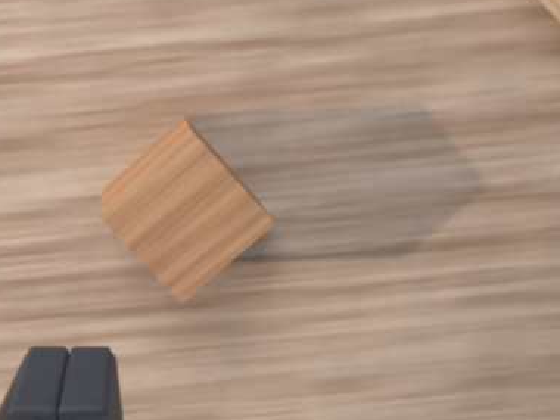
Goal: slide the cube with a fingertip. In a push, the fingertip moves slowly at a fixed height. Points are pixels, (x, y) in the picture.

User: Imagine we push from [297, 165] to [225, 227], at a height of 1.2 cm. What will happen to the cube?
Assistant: It slides, and turns clockwise by about 40° (seen from above).
